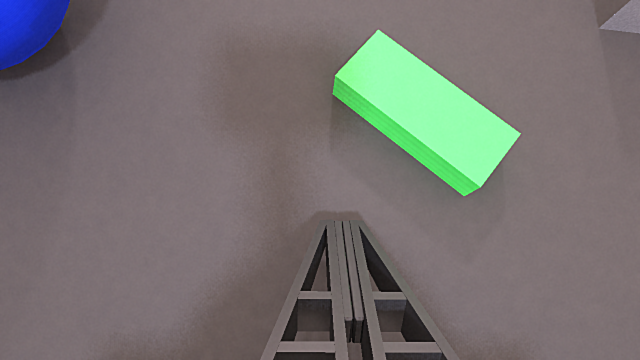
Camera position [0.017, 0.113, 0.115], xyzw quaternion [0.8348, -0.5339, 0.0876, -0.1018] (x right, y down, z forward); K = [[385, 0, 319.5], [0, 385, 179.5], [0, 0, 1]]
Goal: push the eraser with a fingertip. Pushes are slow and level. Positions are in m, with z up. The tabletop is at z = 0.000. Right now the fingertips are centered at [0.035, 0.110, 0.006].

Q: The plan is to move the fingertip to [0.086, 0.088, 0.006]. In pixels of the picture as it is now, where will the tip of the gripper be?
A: [470, 113]

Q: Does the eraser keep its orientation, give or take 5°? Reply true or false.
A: false
